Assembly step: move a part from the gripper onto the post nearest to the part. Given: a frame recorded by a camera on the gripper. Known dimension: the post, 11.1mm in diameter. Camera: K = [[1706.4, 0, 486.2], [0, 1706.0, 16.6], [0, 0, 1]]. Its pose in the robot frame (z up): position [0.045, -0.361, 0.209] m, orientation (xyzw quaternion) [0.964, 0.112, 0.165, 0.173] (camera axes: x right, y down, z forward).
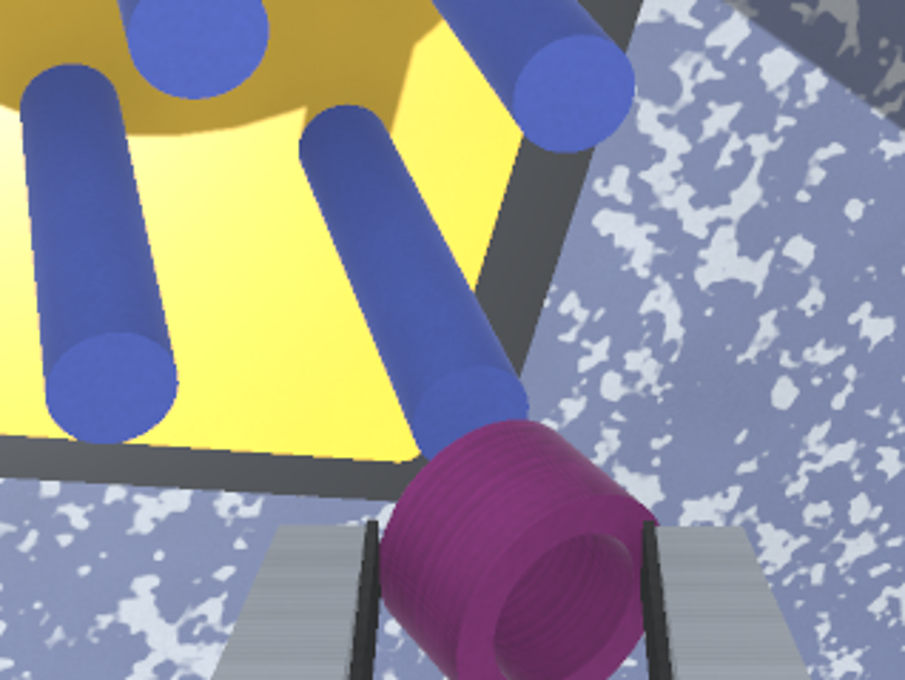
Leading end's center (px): [479, 526]
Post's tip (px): [471, 418]
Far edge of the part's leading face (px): [512, 603]
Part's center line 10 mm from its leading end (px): [549, 594]
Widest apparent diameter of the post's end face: 122 px
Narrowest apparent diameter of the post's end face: 96 px
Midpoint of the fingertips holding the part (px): [510, 555]
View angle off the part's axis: 49°
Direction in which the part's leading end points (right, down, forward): [-0.55, -0.31, 0.78]
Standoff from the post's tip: 13.6 mm
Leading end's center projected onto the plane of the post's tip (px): [438, 431]
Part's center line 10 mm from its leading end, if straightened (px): [514, 607]

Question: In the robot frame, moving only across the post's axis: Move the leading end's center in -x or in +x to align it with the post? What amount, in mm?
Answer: +x, 2.7 mm

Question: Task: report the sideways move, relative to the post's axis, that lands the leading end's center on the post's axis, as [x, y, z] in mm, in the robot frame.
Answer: [2.7, 1.7, 0.0]

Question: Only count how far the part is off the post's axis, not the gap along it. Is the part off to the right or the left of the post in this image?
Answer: The left

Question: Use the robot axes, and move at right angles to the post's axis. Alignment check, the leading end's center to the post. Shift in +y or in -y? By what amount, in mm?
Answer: +y, 1.7 mm

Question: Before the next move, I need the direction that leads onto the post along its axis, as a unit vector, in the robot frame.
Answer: [0.00, 0.00, -1.00]

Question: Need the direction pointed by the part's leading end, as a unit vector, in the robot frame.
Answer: [-0.28, -0.10, -0.95]

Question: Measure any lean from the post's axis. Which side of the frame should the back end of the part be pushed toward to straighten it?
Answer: Left

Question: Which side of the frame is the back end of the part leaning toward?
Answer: Right
